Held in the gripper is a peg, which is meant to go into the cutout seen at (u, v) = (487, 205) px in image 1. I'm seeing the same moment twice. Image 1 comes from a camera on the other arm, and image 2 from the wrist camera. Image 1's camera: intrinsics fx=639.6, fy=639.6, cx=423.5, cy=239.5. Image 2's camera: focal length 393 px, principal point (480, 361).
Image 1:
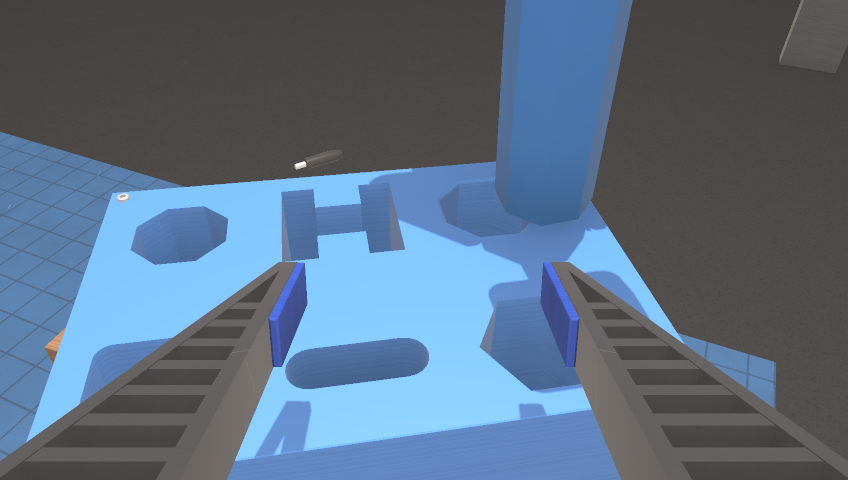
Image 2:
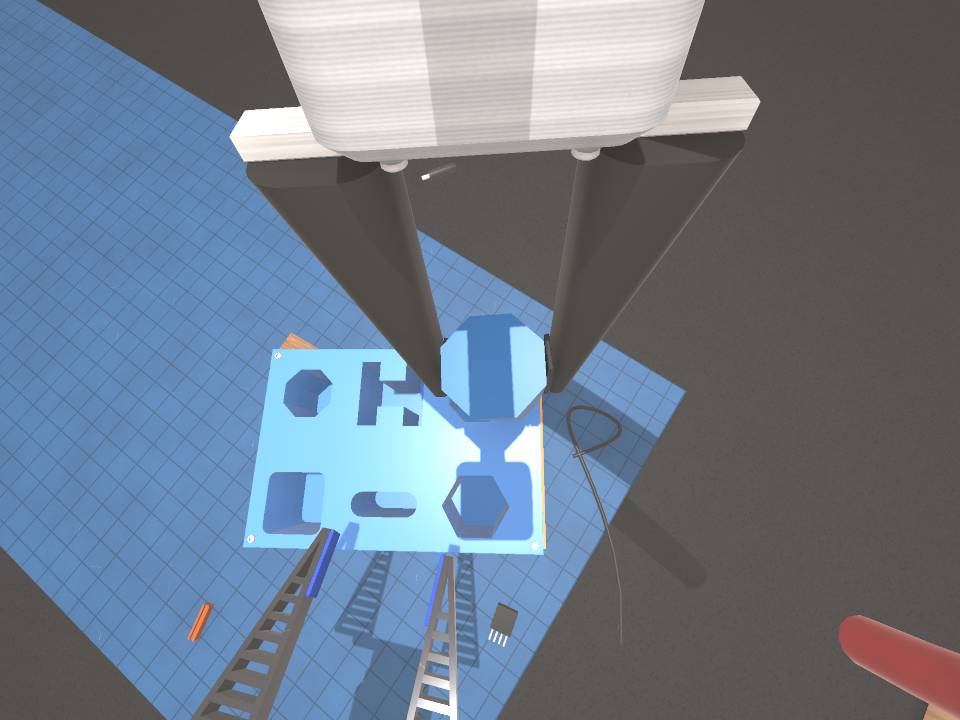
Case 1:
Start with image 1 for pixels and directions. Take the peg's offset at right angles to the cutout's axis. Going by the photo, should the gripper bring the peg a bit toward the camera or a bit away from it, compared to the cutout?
A bit toward the camera, 8.0 mm.
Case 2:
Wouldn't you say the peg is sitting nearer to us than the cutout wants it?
No
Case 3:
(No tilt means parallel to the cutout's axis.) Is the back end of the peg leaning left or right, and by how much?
Left, 2°
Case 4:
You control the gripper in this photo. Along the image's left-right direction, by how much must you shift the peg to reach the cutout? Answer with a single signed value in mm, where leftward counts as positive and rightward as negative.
+21.7 mm
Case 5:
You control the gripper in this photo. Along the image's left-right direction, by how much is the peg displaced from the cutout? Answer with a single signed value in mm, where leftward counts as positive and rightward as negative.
-21.7 mm
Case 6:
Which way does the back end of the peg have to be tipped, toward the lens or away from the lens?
Away from the lens
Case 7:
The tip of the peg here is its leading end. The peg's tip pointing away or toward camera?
away
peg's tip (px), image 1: (543, 192)
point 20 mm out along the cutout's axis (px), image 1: (492, 163)
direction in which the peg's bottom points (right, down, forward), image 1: [0.03, 0.70, 0.71]
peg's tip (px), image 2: (510, 392)
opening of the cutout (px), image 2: (477, 393)
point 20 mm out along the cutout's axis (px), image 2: (475, 388)
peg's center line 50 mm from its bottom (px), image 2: (506, 386)
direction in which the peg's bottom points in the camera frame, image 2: [0.12, 0.15, 0.98]
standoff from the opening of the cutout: 4.0 mm
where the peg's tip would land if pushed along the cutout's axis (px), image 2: (510, 393)
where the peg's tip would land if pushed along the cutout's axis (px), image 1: (541, 200)
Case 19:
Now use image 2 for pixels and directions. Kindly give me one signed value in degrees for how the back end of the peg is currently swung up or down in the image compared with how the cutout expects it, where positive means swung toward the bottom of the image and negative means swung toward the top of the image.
+6°
